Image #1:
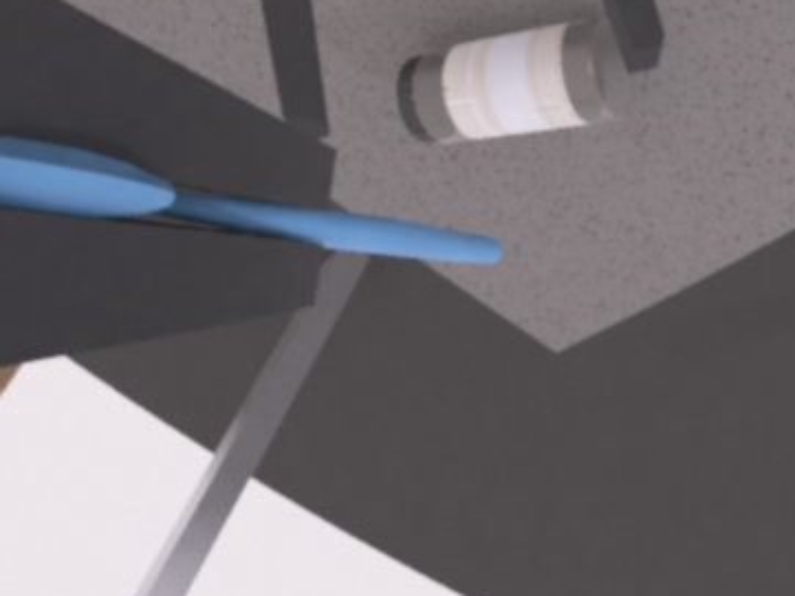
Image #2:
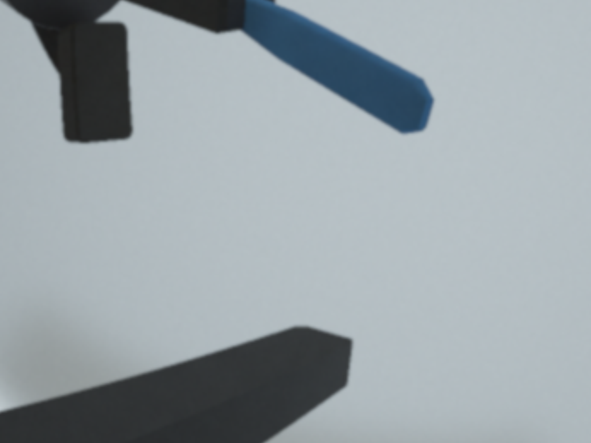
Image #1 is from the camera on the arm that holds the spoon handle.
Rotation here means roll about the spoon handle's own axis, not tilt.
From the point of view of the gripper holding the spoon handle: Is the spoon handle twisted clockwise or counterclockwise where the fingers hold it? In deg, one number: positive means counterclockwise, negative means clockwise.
4.9

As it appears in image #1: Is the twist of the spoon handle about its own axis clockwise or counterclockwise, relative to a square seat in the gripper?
Counterclockwise

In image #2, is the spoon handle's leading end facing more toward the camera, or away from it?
Toward
